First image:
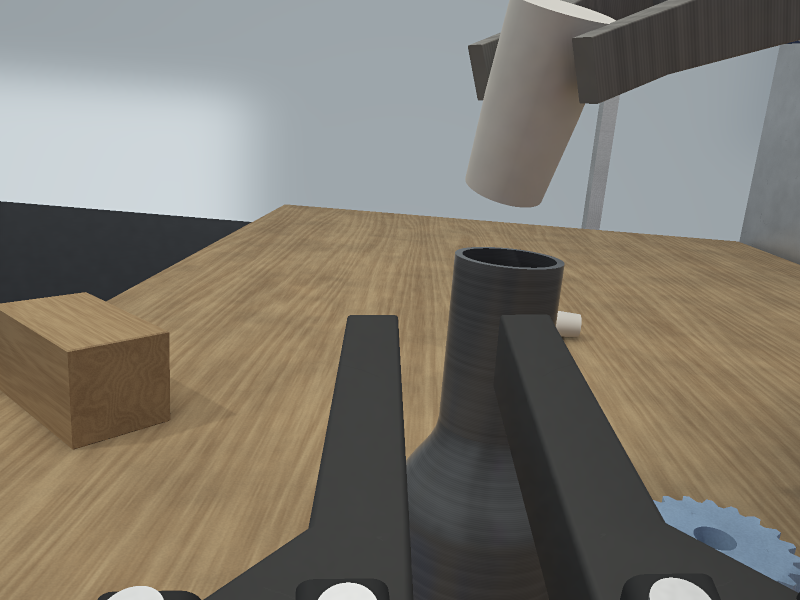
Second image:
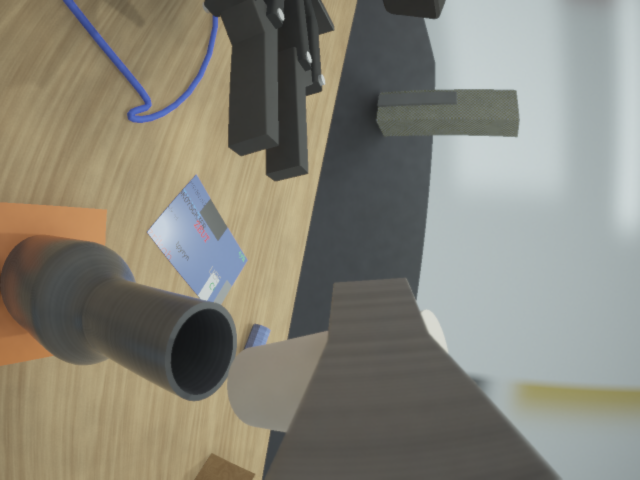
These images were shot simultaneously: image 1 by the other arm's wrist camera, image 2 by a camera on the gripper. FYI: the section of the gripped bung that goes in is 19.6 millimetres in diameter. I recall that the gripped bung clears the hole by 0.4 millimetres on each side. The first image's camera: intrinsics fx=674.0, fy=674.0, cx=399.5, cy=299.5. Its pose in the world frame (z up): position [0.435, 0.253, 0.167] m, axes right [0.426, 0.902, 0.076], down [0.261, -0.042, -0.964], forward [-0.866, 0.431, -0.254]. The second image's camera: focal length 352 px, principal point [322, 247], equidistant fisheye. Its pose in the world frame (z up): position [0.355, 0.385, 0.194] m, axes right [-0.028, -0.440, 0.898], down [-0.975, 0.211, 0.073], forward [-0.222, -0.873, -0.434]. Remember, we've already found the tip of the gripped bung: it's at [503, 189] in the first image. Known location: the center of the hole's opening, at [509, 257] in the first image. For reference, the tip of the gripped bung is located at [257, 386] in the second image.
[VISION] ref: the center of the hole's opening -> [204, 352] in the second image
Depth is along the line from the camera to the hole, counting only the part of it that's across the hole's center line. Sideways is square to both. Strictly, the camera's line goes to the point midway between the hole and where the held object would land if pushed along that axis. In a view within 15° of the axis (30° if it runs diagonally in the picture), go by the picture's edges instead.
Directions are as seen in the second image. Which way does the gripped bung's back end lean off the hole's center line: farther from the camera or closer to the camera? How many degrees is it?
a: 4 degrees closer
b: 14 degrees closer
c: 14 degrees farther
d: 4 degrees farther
b
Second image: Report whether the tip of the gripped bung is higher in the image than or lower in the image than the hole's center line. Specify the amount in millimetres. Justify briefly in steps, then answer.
Tip at [257, 386], hole at [204, 352]
Gap along the axis ≈ 14.1 mm
Pushed straight in, it lands at [208, 369]
Its miss has a component of 14.3 px down in the image
Scale that way ≈ 4.27 px/mm
Offset = 14.3 / 4.27 = 3.3 mm
Answer: lower, 3.3 mm
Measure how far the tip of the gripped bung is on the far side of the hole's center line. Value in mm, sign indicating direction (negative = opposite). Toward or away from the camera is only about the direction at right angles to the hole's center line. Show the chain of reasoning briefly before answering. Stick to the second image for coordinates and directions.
The second image: tip at [257, 386], hole at [204, 352]
The first image: tip at [503, 189], hole at [509, 257]
Let g be the gap along the axis, d the offset away from the second image's camera, and s the offset downward in the second image
s ≈ 3.4 mm
In the second image it looks 12.7 mm out along the axis: 0.75 g + 0.66 d - 0.02 s = 12.7
In the first image it looks -3.0 mm across the axis (right is positive): -1.0 d + 0.09 s = -3.0
Solving: g = 14.1 mm, d = 3.3 mm
Answer: 3.3
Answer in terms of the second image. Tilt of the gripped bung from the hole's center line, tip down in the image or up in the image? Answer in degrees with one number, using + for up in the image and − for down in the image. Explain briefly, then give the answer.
Tip at [257, 386]
10 mm back along its center line: [295, 386]
If it were straight, that would be at [299, 399]
The difference has a component of 12.2 px up in the image
At about 5.0 px/mm, that's 12.2 / 5.0 = 2.4 mm
Its back end leans asin(2.4 / 10) = 14° that way, so its tip points down in the image
Answer: -14
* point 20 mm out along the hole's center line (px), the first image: [520, 163]
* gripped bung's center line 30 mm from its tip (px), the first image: [550, 48]
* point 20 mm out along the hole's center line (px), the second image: [278, 376]
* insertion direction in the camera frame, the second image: [-0.90, -0.07, 0.43]
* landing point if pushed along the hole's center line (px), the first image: [496, 253]
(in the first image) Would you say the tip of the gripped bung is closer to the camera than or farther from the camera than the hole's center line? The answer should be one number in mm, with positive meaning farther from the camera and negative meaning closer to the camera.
3.7
